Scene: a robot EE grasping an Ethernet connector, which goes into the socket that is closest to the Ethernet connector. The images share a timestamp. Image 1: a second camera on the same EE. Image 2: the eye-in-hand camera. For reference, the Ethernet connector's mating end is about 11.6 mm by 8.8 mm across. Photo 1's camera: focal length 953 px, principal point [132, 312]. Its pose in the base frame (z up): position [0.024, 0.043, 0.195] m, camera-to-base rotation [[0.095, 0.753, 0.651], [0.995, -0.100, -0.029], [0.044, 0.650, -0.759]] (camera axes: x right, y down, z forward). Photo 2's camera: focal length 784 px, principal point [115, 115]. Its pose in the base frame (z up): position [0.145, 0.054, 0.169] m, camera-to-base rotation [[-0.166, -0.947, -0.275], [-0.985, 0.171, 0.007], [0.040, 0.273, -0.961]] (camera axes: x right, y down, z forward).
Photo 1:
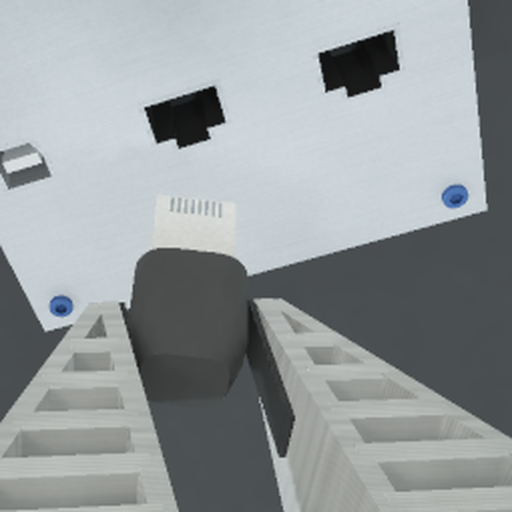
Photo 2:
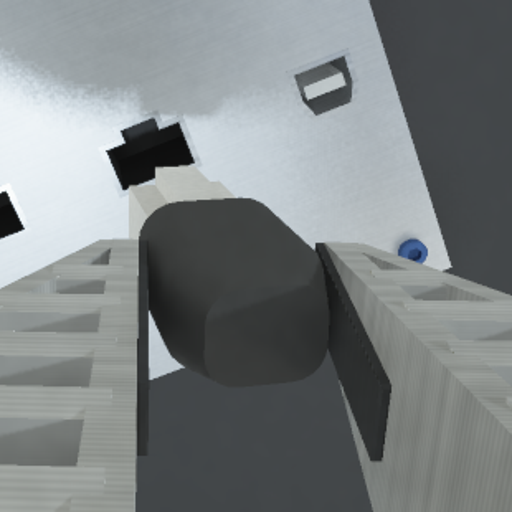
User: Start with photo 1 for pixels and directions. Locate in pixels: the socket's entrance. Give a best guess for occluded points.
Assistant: [185, 115]
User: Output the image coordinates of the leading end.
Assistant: [194, 215]
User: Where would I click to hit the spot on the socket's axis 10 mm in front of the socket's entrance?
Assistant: [190, 146]
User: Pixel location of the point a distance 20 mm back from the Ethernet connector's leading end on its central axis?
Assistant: [188, 307]
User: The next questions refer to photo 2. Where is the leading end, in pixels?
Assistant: [173, 208]
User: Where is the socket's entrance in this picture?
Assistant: [150, 156]
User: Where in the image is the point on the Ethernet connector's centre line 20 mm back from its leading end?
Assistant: [220, 272]
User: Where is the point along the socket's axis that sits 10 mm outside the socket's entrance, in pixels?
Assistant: [156, 178]
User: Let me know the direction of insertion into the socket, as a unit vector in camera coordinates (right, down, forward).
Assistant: [-0.04, -0.27, 0.96]
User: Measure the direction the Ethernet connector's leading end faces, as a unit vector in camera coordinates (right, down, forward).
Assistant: [-0.17, -0.21, 0.96]
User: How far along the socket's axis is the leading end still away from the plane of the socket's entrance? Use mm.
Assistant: 26 mm
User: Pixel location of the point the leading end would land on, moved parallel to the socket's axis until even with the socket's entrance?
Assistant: [155, 143]
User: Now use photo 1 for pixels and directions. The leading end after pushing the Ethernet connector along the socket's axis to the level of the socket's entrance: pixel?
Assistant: [179, 126]
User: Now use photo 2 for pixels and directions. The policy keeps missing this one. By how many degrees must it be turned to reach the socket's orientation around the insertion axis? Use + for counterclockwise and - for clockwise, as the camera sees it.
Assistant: 22.0°
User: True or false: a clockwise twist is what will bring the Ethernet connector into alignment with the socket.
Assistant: False
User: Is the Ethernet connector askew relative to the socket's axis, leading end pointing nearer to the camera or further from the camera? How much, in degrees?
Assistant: 1.4 deg further
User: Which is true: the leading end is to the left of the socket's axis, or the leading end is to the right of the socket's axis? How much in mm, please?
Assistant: 1 mm right
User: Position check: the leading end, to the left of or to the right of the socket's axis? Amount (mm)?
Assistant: 1 mm right
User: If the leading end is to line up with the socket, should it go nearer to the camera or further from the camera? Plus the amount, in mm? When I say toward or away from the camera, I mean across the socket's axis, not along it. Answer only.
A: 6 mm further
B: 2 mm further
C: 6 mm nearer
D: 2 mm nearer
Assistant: B
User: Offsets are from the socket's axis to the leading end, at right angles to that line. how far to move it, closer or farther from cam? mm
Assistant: farther, 2 mm
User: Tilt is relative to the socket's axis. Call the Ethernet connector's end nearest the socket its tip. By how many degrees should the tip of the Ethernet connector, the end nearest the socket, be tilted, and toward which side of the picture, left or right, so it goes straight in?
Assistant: 7.9° to the right
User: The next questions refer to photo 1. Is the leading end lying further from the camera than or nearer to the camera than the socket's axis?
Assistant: further
